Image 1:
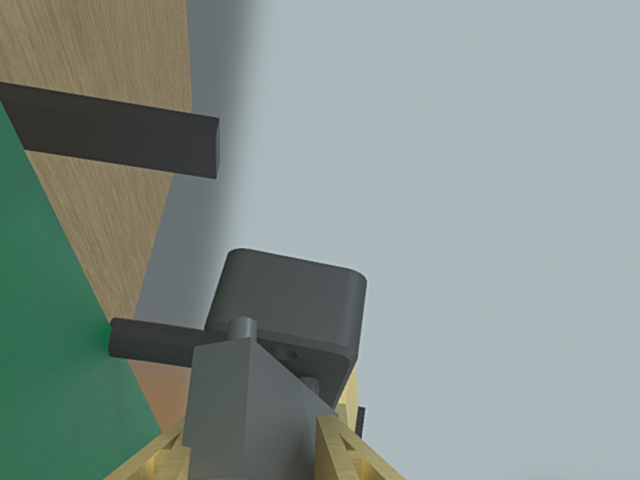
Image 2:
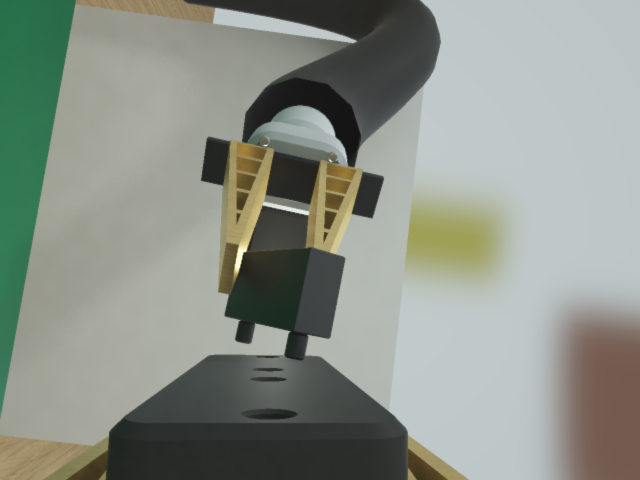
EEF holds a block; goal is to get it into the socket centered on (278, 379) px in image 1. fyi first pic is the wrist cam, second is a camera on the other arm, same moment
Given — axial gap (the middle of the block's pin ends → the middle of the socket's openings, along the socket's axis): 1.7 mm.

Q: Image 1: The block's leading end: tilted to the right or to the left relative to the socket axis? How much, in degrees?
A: left, 10°
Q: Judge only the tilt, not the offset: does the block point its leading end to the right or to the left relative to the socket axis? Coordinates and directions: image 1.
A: left
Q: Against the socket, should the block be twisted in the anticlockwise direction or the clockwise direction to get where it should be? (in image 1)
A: clockwise
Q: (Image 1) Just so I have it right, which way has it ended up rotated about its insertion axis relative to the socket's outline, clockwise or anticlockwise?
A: Anticlockwise
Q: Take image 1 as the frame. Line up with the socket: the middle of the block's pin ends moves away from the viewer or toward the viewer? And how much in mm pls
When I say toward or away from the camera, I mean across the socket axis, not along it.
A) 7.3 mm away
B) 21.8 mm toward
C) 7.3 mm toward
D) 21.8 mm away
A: D
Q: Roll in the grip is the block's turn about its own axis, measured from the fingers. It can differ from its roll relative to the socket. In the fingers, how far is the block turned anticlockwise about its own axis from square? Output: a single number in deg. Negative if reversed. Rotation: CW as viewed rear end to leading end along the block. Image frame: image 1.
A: 26
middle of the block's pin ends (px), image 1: (278, 353)
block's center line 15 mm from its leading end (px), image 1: (276, 420)
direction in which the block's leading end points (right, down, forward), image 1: [-0.02, -0.82, 0.58]
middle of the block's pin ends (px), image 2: (265, 349)
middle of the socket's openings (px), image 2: (268, 362)
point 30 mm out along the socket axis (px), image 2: (271, 250)
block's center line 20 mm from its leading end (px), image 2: (279, 286)
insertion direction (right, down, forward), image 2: [-0.02, 0.99, -0.14]
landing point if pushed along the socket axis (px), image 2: (265, 355)
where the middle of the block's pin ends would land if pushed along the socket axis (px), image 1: (280, 346)
